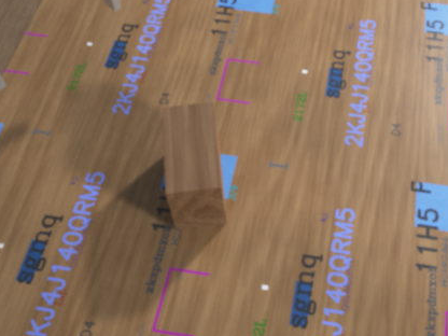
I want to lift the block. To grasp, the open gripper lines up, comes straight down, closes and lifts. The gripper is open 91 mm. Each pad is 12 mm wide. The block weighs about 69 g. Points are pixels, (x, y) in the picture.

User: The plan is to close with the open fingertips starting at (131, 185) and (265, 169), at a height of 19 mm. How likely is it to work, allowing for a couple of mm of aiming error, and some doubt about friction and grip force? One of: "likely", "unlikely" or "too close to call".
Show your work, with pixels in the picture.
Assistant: Way in: clear.
The fingers overlap it by 33 mm from their tips.
Width at the pads: 33 mm
Once gripped, the pads press on it head-on.
Weight: about 69 g
Center of mass: (194, 165), 5 mm horizontally from the middle of where it's gripped
The pads can hold that.
Answer: likely
